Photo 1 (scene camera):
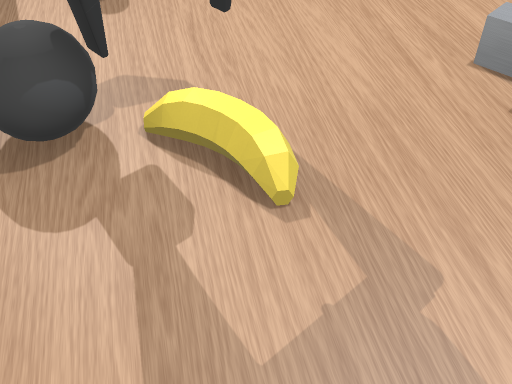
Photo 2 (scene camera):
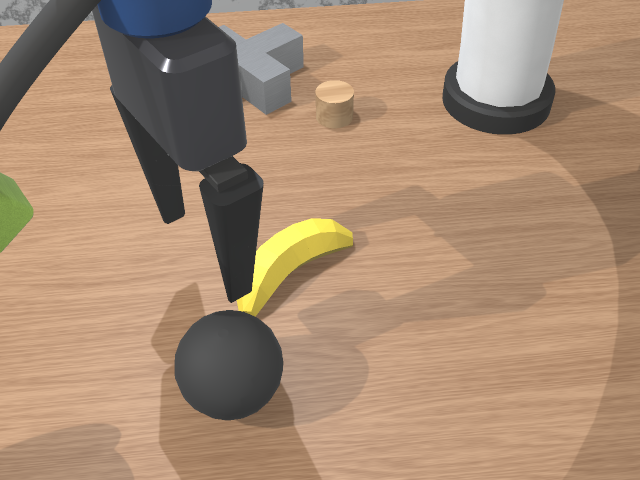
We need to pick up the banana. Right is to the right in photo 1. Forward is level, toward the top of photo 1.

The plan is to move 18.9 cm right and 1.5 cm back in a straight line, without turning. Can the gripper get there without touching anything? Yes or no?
Yes
